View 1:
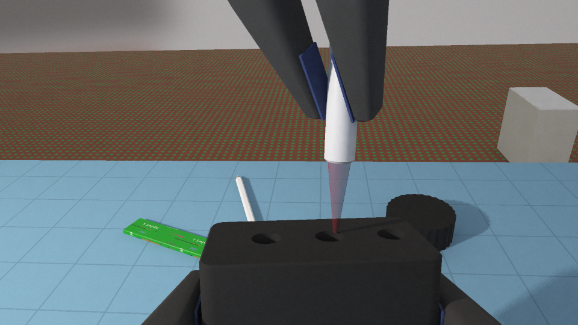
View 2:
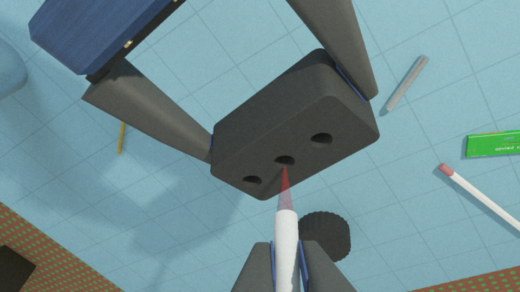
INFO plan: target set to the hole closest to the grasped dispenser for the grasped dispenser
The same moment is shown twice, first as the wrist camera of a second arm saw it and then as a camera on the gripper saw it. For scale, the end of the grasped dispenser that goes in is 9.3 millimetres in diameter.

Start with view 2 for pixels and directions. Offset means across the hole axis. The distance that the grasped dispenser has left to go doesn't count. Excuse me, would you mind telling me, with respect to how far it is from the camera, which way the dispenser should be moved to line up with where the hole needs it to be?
Nearer the camera
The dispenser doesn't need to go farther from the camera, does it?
No, it doesn't.
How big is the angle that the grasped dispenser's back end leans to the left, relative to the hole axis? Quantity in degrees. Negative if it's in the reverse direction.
3
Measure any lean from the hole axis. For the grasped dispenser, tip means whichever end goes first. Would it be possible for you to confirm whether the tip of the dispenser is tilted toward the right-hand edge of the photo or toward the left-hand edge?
It is tilted toward the right-hand edge.
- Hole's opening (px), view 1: (329, 236)
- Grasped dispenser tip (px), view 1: (335, 232)
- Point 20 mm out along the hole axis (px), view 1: (330, 188)
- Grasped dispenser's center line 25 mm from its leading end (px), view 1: (338, 174)
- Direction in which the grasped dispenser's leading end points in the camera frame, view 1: [-0.03, 0.97, 0.22]
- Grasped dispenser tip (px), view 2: (284, 167)
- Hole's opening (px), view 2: (284, 162)
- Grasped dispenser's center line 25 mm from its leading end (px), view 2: (285, 205)
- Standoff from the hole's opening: 0.2 mm
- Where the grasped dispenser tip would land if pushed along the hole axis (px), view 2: (284, 167)
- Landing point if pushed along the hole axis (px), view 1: (335, 232)
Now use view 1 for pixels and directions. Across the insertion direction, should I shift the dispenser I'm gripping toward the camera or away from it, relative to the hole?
I should shift it toward the camera.
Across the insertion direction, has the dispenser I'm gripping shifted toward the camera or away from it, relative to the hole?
It has shifted away from the camera.
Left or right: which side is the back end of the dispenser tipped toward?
Right
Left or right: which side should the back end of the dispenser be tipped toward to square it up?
Left
